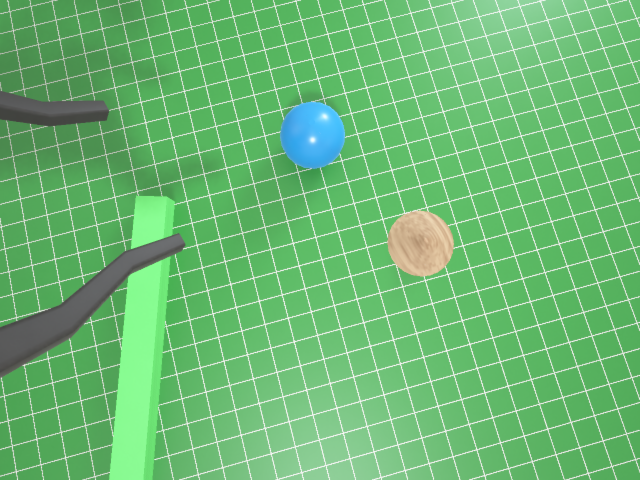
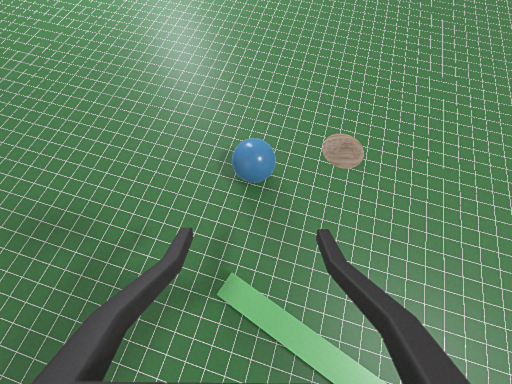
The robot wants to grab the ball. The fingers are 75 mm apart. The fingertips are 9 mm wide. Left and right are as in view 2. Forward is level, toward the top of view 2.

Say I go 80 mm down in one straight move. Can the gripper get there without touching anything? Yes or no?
Yes
